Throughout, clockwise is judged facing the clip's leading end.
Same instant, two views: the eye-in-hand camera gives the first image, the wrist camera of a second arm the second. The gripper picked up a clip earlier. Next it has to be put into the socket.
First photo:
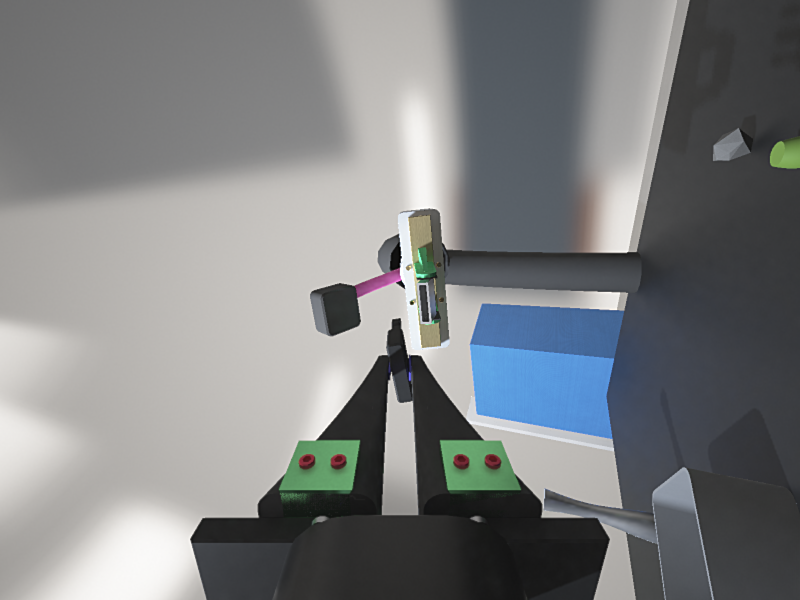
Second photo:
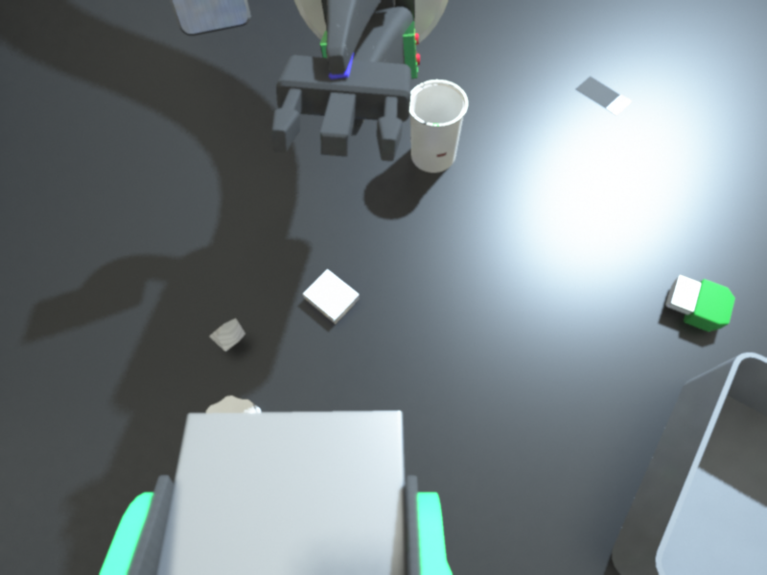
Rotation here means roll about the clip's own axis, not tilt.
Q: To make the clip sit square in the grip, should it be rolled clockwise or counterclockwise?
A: counterclockwise
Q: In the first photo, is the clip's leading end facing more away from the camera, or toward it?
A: away
